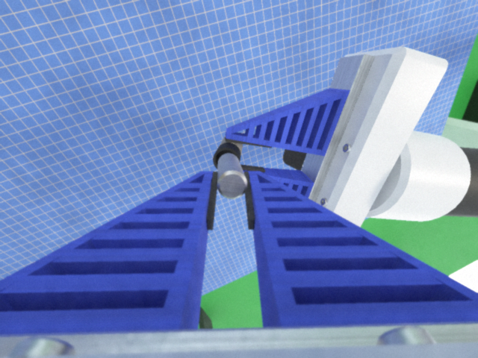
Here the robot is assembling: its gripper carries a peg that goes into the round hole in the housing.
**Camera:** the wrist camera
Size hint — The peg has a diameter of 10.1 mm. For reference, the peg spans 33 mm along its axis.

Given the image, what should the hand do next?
Tilt the peg's tail end 6 degrees left and 9 degrees to the far side, pivoting on its tip. Shift the peg 1 mm left and 2 mm to the far side. Then guide it straight in.

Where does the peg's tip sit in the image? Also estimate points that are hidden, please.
(228, 163)

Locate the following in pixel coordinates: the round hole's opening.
(226, 160)

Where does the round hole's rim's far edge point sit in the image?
(223, 170)

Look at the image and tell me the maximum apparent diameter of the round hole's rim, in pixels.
22 px

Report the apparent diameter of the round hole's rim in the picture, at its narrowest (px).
21 px

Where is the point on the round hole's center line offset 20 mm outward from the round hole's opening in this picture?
(220, 176)

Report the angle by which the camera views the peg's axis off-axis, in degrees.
13 degrees

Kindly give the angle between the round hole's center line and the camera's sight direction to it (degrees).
21 degrees

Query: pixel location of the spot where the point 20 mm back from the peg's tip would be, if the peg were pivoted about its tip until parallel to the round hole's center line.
(222, 180)

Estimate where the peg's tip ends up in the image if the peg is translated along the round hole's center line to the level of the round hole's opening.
(230, 158)

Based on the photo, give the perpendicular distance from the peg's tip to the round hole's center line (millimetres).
3 mm
